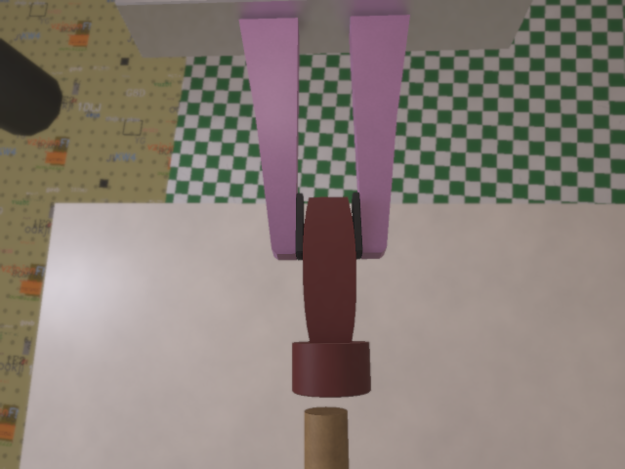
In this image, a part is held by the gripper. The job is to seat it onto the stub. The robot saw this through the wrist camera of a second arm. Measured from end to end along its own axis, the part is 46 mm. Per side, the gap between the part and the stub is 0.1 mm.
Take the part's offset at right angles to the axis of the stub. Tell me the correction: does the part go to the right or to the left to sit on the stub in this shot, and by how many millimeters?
To the left, 1.4 millimeters

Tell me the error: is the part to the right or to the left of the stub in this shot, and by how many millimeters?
To the right, 1.4 millimeters
